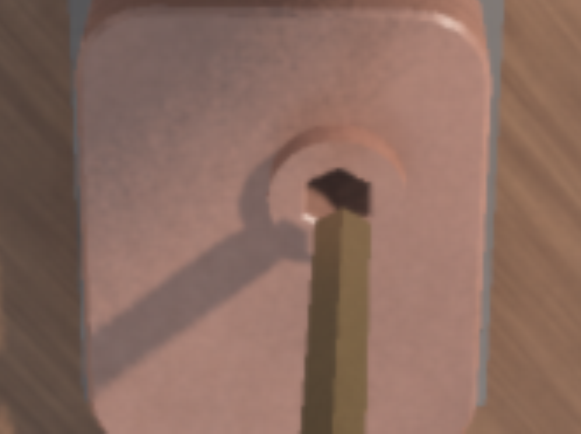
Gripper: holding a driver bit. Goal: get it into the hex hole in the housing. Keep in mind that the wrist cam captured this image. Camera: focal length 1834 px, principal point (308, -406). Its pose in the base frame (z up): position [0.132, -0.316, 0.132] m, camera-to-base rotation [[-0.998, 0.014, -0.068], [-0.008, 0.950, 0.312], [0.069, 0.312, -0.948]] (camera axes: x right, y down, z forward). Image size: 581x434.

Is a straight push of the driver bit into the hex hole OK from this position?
Yes. It's lined up and straight, so push it straight in.
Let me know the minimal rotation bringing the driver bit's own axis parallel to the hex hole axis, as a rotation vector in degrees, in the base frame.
[-1, -2, 0]
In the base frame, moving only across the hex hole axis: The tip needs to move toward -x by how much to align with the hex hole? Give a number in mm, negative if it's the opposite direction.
0
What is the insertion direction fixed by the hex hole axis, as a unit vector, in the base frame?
[-0.08, 0.00, -1.00]
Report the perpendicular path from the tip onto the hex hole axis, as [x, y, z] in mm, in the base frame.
[0.4, 0.0, 0.0]
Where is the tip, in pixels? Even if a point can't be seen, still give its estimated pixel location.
(342, 233)
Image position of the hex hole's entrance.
(337, 200)
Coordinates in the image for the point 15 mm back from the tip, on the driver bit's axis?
(336, 372)
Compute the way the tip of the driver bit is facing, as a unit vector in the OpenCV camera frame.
[0.05, -0.30, 0.95]
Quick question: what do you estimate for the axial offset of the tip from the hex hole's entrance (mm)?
4 mm
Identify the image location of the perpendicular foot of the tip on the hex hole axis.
(337, 233)
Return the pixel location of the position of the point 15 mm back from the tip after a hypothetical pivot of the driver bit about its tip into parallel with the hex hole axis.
(343, 375)
